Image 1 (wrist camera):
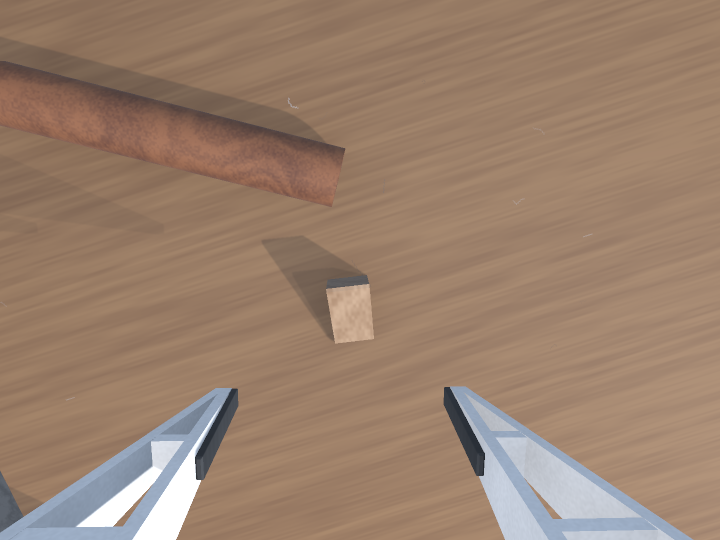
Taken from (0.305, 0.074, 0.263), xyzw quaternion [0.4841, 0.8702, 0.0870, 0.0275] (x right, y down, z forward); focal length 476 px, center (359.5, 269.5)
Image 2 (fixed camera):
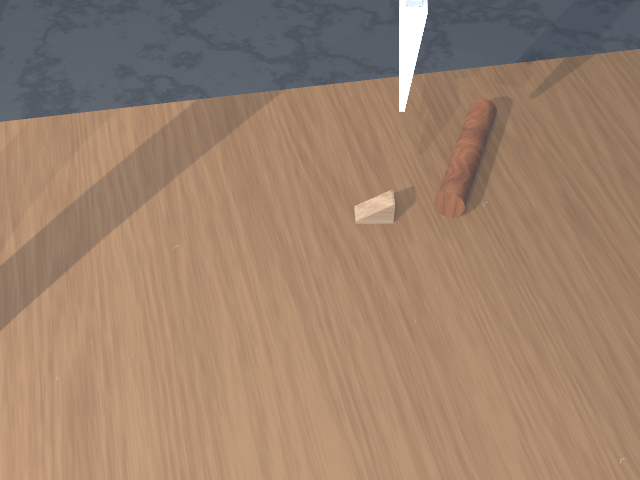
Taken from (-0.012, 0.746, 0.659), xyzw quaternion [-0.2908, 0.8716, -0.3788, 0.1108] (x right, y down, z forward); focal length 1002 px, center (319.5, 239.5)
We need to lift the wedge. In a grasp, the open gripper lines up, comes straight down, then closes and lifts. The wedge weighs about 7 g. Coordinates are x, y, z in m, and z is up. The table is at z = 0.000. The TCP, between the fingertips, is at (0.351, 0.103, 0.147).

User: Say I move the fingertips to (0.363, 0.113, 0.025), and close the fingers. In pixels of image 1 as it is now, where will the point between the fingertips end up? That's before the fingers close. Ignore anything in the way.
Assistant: (348, 320)

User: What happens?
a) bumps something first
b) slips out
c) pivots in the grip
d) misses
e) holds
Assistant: d
